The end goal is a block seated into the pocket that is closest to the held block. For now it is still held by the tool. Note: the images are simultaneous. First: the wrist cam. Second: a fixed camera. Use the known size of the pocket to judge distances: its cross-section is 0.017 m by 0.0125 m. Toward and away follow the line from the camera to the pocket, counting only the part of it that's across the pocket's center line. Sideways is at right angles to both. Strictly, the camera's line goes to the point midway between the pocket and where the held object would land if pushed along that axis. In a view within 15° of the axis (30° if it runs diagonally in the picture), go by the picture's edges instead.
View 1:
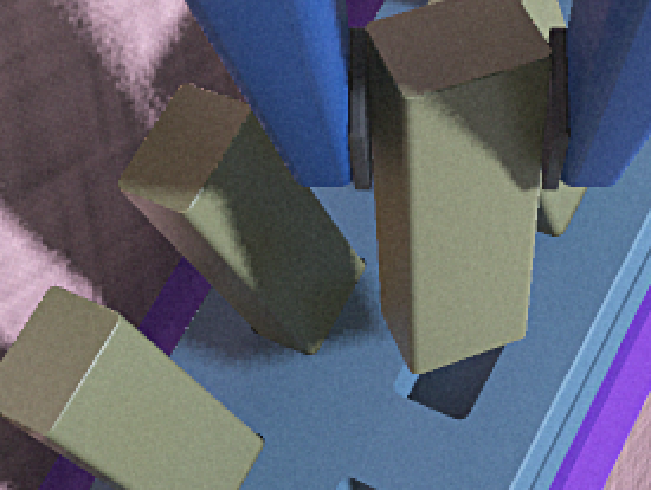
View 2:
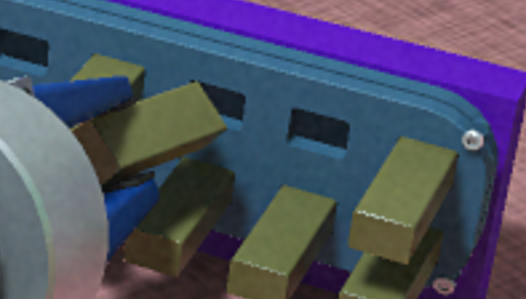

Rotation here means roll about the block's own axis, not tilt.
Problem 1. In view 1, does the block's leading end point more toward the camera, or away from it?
away
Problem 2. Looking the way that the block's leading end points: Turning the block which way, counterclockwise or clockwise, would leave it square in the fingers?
clockwise
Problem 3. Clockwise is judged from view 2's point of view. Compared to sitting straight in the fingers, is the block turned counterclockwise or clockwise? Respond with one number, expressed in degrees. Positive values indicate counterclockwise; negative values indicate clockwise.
23
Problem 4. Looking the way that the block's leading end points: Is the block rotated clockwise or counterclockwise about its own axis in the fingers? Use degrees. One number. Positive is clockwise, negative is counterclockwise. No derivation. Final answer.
-23
